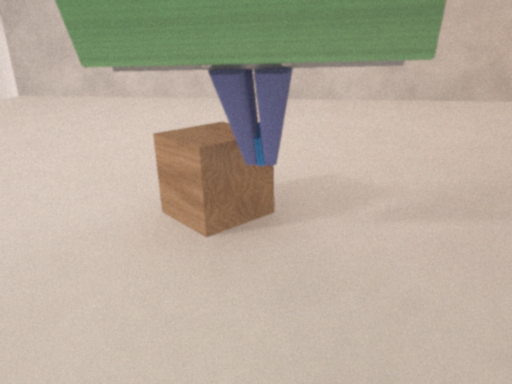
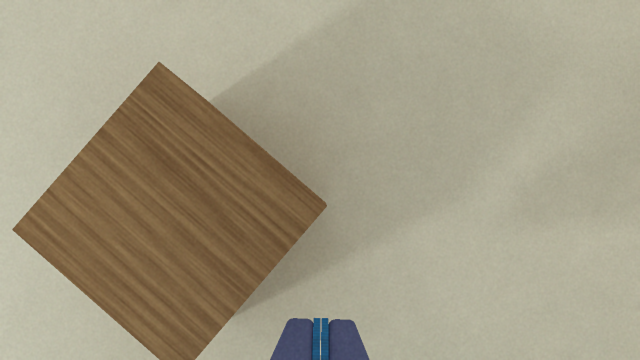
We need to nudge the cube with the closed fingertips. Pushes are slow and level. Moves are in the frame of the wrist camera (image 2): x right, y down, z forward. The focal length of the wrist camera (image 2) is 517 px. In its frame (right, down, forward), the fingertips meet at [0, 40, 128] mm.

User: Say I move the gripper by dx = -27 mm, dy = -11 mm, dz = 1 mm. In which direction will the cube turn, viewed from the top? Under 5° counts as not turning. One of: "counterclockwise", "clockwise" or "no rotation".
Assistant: clockwise

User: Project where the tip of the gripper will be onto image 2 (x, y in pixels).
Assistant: [211, 297]
